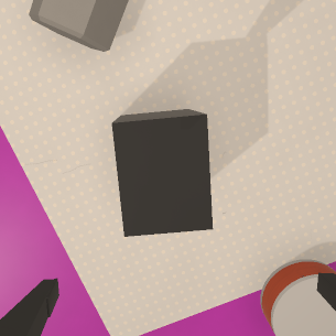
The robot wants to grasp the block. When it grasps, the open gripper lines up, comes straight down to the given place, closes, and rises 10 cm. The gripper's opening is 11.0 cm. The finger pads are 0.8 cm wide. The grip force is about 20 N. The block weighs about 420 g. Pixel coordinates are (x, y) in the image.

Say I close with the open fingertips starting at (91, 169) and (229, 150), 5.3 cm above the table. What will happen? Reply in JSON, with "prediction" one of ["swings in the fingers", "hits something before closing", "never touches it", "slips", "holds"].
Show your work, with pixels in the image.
Way in: clear.
The fingers overlap it by 4.1 cm from their tips.
Width at the pads: 6.2 cm
Once gripped, the pads press on it head-on.
Weight: about 420 g
Center of mass: (160, 164), 0.5 cm horizontally from the middle of where it's gripped
The pads can hold that.
Answer: {"prediction": "holds"}
